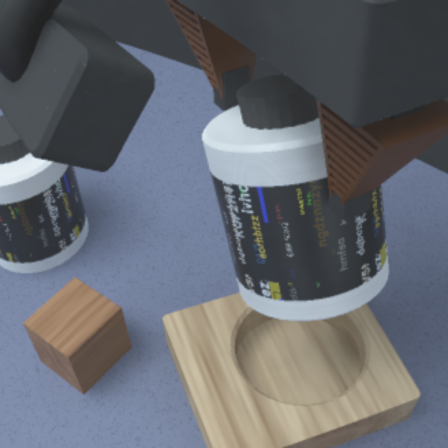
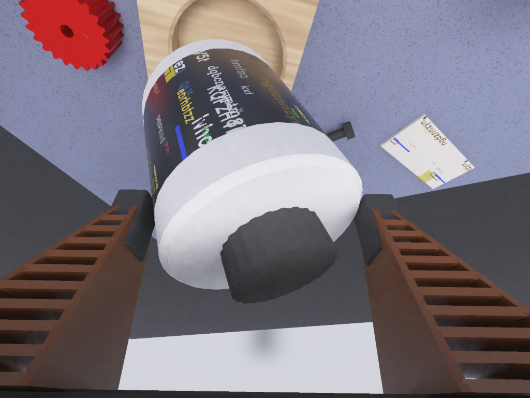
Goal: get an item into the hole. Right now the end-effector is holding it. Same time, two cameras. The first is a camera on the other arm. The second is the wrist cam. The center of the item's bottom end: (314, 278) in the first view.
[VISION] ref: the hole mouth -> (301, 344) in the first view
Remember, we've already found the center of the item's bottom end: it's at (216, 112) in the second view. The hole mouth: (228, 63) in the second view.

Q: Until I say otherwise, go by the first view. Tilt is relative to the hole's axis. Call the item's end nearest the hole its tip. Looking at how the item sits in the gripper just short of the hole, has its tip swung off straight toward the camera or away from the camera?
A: Its tip has swung 15° toward the camera.

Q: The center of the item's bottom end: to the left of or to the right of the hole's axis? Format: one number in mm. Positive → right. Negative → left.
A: +1.8

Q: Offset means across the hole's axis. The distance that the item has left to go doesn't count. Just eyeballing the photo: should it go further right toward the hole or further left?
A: It should go further left.

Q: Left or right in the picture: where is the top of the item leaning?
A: Left
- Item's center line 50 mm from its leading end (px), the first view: (296, 171)
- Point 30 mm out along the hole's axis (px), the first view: (306, 306)
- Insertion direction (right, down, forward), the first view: [0.04, 0.54, 0.84]
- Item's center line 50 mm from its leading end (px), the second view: (248, 186)
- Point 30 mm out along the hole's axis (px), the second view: (222, 89)
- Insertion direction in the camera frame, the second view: [0.01, -0.78, 0.62]
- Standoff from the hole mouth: 49.2 mm
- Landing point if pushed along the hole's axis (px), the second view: (226, 65)
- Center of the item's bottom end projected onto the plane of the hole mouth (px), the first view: (304, 344)
